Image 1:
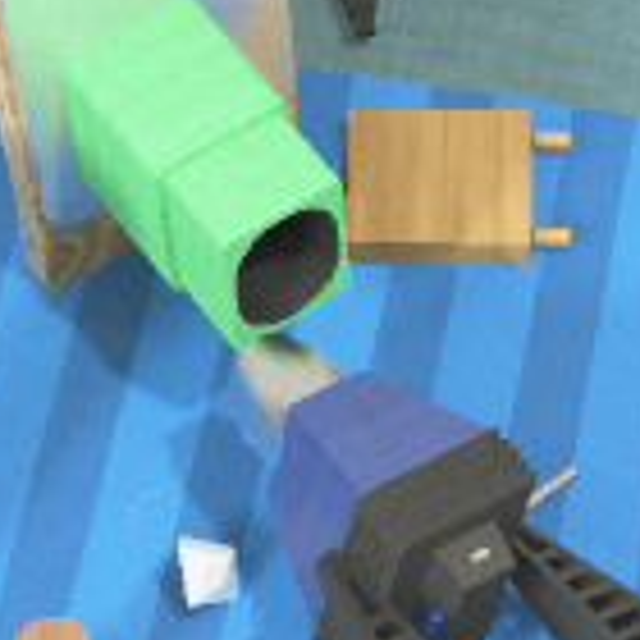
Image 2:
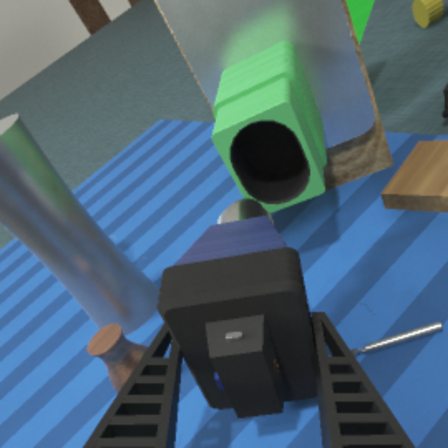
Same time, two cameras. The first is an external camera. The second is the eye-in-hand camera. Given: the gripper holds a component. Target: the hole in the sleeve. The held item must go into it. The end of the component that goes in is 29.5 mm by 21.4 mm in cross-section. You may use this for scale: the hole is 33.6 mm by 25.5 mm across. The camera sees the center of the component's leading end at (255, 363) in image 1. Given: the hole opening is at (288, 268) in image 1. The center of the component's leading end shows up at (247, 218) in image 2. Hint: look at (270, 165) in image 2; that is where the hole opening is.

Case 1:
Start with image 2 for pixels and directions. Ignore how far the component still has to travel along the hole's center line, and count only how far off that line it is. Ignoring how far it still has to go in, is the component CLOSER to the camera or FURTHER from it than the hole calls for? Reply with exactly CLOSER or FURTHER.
FURTHER

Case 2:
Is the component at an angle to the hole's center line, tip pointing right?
No

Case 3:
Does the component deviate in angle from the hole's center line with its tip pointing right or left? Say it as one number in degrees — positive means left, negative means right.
4

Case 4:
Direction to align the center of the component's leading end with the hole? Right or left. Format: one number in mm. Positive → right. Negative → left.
7.2

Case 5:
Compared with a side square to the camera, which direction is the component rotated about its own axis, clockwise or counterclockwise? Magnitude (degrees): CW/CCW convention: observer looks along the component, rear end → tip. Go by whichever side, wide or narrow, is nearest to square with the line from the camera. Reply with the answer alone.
Counterclockwise, 12 deg

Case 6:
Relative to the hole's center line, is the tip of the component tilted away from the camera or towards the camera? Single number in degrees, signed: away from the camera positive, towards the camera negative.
-2

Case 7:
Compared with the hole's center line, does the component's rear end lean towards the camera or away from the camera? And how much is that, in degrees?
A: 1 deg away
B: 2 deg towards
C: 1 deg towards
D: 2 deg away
D

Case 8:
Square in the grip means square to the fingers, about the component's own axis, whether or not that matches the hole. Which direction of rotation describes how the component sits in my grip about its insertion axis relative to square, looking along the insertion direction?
Counterclockwise

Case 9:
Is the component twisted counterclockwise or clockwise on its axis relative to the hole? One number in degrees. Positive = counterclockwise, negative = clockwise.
-14

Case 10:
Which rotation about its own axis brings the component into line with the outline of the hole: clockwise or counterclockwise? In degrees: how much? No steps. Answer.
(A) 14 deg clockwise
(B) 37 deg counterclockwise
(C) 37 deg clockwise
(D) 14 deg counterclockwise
D
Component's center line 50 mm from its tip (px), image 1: (390, 522)
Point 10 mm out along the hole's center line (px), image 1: (313, 298)
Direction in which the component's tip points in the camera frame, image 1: [-0.62, -0.74, 0.24]
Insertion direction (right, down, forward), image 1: [-0.60, -0.74, 0.32]
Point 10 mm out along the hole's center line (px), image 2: (269, 178)
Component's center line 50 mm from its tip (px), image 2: (248, 311)
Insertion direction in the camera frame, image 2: [0.05, -0.72, 0.70]
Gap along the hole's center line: 8.4 mm
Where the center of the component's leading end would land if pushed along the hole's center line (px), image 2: (249, 206)
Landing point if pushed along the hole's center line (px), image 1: (234, 337)

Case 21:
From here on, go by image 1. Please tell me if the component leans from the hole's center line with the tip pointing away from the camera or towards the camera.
Towards

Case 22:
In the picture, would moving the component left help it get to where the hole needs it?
No

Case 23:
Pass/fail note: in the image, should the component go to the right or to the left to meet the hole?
To the right
